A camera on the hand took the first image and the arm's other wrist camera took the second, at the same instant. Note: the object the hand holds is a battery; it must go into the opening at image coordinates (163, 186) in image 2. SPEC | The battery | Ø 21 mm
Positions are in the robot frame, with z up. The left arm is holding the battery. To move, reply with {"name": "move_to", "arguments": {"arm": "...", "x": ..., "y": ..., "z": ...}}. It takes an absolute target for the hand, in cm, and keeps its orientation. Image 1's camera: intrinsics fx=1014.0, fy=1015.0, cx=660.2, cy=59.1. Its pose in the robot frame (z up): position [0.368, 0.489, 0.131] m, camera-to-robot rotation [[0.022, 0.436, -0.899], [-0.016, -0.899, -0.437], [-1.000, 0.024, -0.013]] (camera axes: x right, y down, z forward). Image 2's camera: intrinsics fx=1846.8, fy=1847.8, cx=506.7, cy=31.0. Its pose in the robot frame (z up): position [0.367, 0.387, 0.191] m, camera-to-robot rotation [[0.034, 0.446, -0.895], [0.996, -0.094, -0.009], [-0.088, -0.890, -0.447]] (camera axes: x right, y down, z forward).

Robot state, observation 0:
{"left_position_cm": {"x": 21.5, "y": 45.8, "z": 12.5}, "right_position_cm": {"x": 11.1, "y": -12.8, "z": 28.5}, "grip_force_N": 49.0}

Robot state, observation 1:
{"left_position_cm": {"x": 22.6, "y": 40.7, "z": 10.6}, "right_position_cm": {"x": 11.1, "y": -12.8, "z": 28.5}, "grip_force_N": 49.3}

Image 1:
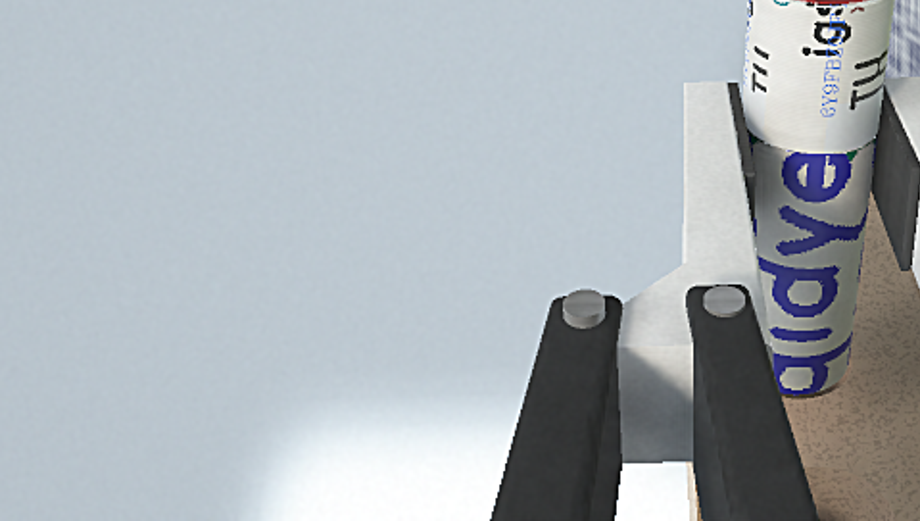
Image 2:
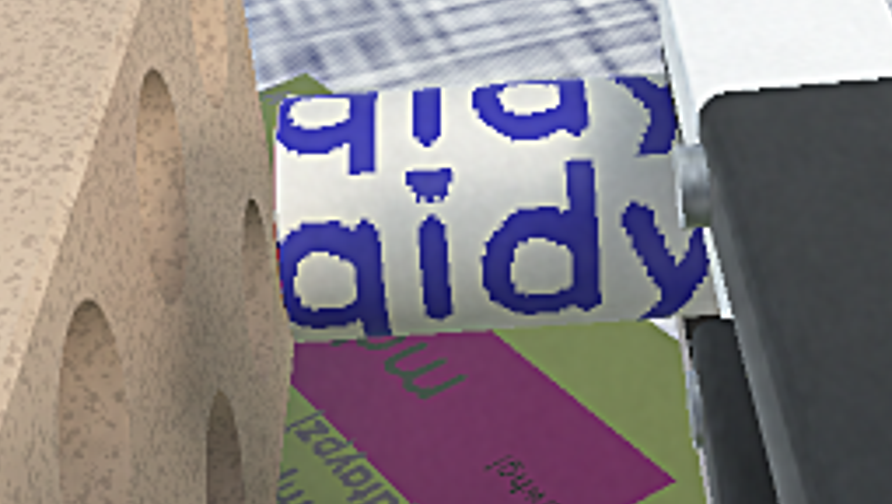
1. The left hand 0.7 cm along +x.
{"name": "move_to", "arguments": {"arm": "left", "x": 23.3, "y": 40.7, "z": 10.6}}
